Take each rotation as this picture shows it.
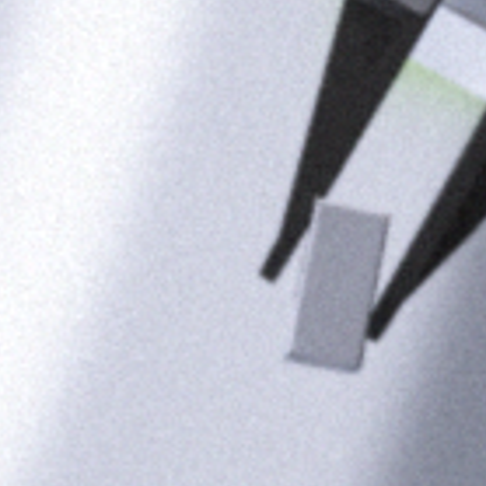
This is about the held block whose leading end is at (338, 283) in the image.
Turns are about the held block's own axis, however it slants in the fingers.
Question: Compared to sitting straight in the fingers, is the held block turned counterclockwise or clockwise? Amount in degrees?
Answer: Counterclockwise, 19°
